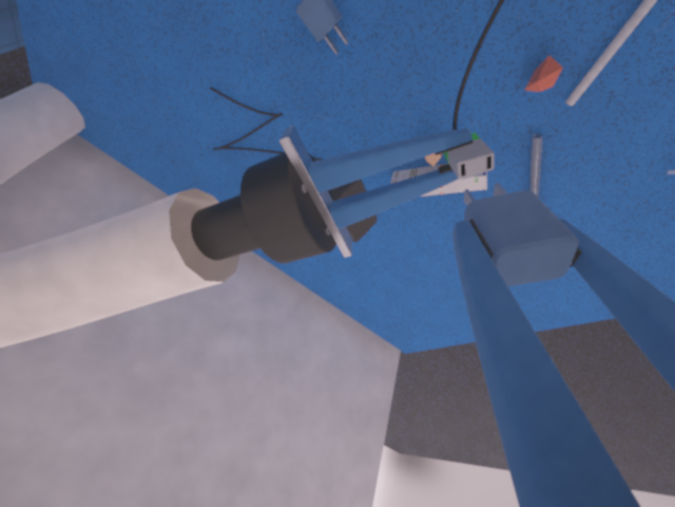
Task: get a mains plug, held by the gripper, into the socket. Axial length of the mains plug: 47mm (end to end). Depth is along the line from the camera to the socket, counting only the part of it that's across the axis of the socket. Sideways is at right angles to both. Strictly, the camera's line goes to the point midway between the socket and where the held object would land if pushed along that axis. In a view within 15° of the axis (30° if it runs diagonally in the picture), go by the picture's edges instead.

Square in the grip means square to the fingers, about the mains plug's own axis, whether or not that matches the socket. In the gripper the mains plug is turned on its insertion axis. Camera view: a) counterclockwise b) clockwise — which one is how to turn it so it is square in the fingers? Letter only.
b
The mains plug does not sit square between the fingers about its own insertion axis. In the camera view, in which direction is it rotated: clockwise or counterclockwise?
Counterclockwise
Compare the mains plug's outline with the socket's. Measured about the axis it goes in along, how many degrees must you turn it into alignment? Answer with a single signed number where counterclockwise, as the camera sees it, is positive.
+4.8 degrees
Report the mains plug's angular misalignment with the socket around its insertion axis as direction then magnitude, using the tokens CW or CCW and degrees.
CW 4.8
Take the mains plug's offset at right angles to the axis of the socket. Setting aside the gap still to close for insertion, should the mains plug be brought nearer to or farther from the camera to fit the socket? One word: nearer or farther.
farther
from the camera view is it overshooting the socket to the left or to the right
to the left
